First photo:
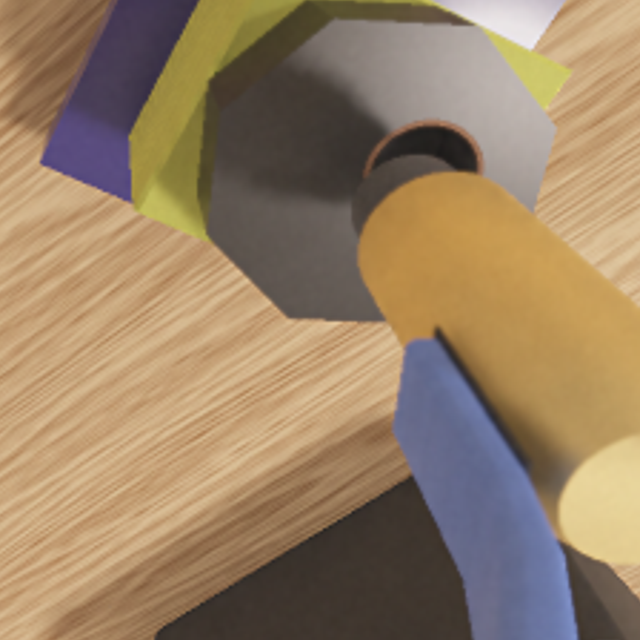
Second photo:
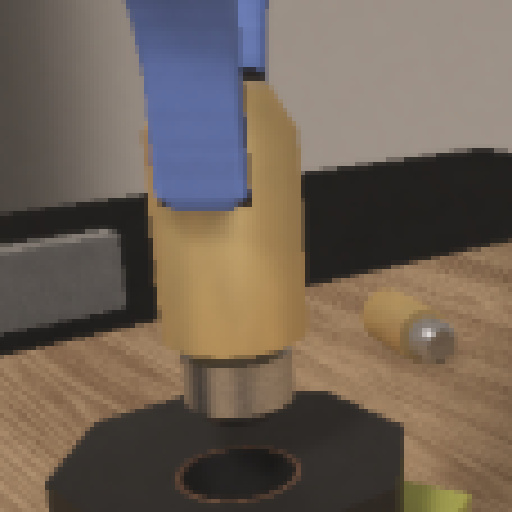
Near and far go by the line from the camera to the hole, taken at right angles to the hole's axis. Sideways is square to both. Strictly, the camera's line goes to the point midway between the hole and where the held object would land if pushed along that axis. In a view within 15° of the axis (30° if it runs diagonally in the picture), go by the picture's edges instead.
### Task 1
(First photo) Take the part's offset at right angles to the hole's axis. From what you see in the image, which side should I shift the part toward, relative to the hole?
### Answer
The right
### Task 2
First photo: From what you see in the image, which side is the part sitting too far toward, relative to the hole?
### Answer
The left
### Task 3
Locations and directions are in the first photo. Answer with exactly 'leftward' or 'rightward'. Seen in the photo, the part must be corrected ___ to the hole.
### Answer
rightward
